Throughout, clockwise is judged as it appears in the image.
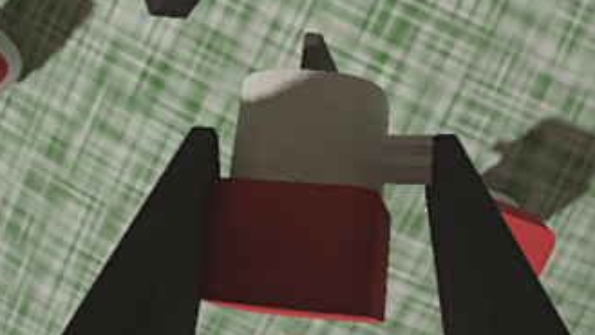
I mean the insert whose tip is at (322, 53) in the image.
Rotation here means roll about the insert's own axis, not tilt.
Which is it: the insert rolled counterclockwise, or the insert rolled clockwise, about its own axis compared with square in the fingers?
counterclockwise
